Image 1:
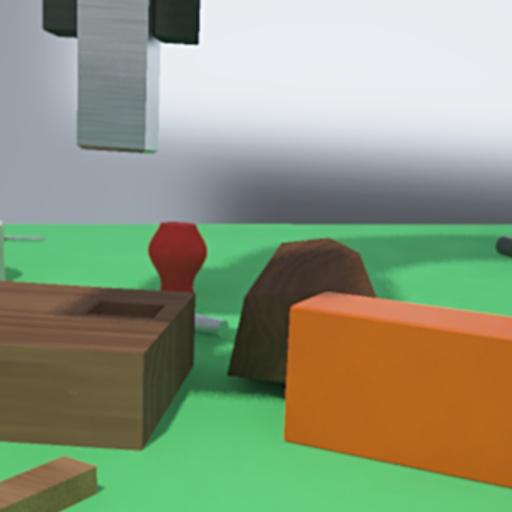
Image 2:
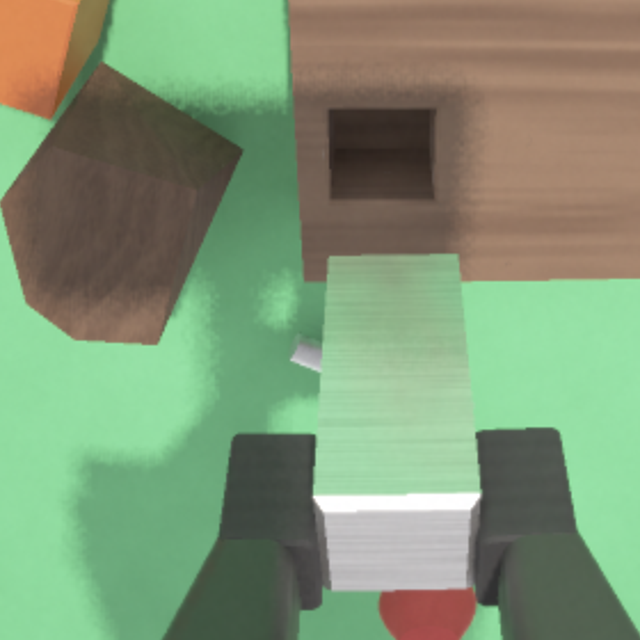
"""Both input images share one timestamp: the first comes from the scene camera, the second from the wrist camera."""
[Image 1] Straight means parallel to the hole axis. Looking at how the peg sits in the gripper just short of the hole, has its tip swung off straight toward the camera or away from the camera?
Its tip has swung 2° toward the camera.
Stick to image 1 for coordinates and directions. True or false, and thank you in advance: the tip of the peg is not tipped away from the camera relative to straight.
True
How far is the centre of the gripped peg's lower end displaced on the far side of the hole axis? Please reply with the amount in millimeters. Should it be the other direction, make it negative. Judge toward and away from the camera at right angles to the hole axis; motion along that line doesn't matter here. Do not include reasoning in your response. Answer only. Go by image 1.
-1.0
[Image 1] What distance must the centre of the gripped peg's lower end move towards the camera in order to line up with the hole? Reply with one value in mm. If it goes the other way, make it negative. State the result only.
-1.0
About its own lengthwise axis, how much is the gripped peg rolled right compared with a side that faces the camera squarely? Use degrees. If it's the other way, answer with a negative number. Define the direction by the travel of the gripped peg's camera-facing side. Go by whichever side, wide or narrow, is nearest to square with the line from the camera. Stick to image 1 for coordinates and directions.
-13
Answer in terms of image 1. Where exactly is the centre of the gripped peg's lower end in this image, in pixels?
(119, 151)
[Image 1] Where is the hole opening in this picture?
(125, 307)
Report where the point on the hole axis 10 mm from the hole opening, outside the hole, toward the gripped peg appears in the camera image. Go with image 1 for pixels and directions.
(125, 272)
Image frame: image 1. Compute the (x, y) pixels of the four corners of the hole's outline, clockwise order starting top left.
(82, 312), (101, 299), (165, 303), (151, 317)
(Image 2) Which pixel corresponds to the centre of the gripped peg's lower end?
(394, 299)
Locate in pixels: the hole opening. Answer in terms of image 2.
(382, 157)
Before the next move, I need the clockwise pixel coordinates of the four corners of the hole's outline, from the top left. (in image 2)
(327, 110), (436, 109), (434, 201), (330, 202)
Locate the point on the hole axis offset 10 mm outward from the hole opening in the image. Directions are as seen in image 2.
(382, 187)
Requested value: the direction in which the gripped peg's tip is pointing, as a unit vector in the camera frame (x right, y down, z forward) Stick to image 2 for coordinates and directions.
[-0.01, -0.54, 0.84]
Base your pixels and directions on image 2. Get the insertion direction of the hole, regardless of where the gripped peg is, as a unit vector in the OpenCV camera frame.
[-0.01, -0.51, 0.86]
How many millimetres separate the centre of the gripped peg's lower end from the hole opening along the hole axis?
42.5 mm
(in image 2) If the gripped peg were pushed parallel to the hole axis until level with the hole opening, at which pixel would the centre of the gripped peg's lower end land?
(391, 150)
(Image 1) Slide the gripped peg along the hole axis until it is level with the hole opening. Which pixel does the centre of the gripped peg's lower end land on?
(118, 308)
